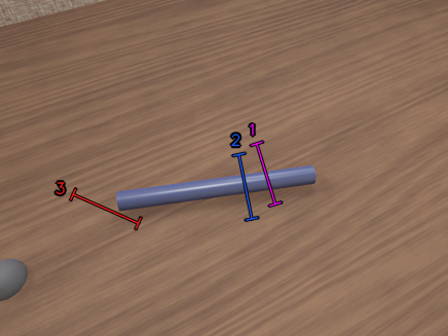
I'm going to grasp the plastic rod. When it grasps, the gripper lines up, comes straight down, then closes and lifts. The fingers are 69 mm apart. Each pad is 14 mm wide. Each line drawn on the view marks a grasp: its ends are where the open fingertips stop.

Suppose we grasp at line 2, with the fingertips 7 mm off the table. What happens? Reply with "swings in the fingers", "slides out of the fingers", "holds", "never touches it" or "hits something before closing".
holds
